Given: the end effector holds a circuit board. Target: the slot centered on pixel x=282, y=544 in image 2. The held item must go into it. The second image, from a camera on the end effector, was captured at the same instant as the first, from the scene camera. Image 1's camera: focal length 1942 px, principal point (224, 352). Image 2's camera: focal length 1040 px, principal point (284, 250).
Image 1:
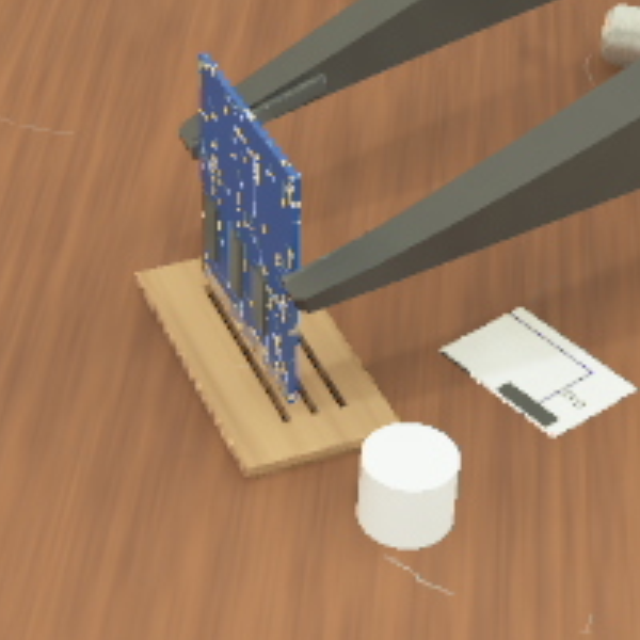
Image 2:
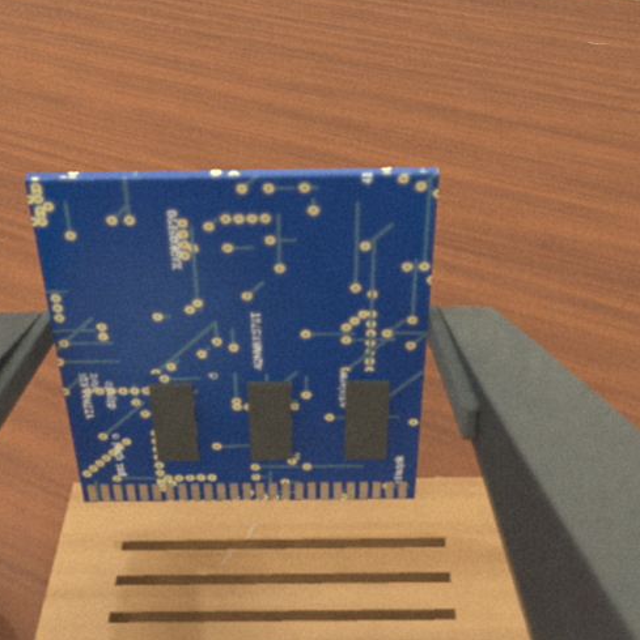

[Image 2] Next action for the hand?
Move the circuit board 5 mm right and 2 mm closer to the camera. Then push it straight in.
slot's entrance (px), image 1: (245, 350)
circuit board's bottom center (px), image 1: (246, 334)
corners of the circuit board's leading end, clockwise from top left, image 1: (203, 272), (209, 270), (294, 401), (287, 403)
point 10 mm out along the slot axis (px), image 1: (245, 316)
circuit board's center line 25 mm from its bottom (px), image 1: (247, 244)
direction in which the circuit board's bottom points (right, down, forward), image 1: [0.00, 0.77, 0.64]
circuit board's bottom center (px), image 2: (249, 497)
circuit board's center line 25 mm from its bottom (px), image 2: (242, 376)
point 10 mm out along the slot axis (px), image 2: (280, 501)
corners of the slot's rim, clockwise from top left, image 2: (124, 541), (443, 537), (444, 547), (122, 550)
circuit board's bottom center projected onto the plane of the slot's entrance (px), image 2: (252, 536)
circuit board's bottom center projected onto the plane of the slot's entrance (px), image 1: (246, 364)
